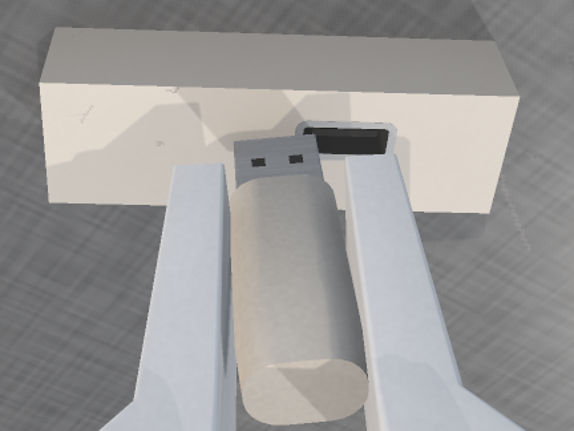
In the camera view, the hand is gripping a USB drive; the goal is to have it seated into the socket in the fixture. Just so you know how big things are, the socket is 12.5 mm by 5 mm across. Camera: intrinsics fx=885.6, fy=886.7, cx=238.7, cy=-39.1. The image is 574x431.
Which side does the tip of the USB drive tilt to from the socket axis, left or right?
left
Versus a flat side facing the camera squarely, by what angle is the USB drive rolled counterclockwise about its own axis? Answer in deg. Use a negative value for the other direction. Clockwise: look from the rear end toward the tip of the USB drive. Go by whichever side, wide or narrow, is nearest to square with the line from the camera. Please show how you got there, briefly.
Across its tip, its midline runs from [234, 152] to [315, 145]
Square to the camera, that would run from [234, 154] to [315, 144]
So it's rolled about 2° clockwise
Final answer: -2
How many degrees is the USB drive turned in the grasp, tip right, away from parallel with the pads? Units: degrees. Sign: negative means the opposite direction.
-3
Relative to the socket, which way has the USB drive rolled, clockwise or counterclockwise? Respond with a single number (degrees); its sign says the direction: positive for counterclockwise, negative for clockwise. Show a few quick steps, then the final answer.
Across its tip, its midline runs from [234, 152] to [315, 145]
Matched to the socket, that would run from [234, 148] to [315, 149]
So it's rolled about 7° counterclockwise
Final answer: 7
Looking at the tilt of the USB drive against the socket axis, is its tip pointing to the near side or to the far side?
far side
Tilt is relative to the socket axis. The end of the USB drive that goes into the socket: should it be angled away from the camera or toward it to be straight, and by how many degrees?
Toward the camera, 5°
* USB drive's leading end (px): [275, 149]
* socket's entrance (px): [344, 141]
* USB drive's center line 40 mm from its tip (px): [304, 380]
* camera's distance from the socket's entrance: 13.4 cm
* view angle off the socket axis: 42°
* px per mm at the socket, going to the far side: 5.2
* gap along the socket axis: 0.5 mm
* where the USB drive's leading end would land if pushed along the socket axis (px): [274, 146]
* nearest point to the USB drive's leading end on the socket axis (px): [345, 143]
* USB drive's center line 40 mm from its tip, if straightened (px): [293, 403]
